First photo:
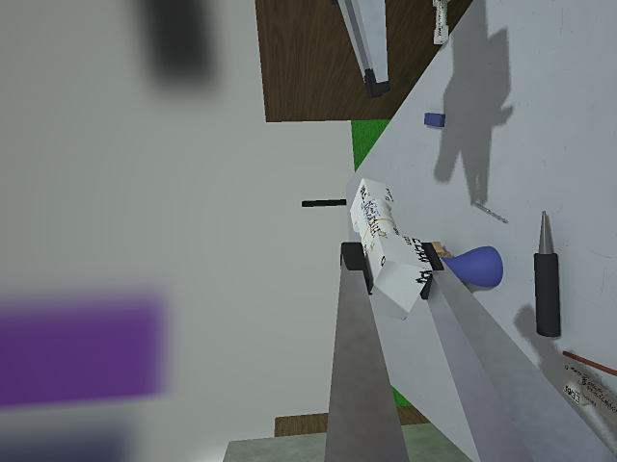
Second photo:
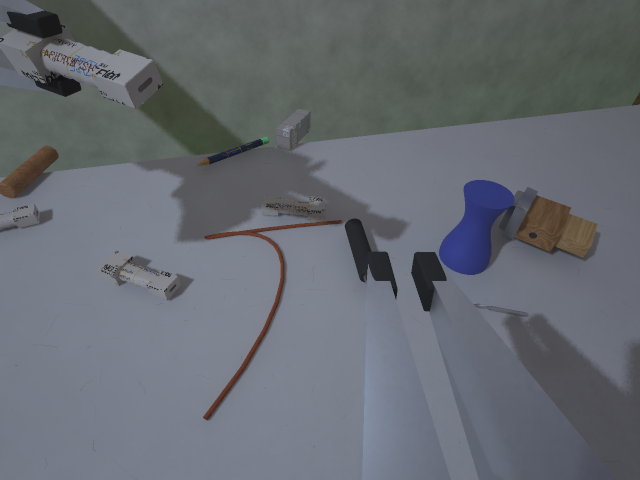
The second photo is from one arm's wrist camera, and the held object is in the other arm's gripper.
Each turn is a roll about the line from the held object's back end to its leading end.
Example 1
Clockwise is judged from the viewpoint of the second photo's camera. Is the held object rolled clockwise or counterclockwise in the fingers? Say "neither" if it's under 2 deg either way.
Counterclockwise

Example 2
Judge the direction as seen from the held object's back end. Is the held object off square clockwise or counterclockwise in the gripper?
Clockwise

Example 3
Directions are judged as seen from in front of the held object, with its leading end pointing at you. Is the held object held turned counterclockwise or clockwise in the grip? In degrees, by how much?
14 deg counterclockwise

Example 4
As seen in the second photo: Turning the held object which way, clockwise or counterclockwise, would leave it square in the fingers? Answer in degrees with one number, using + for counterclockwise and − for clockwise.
-14
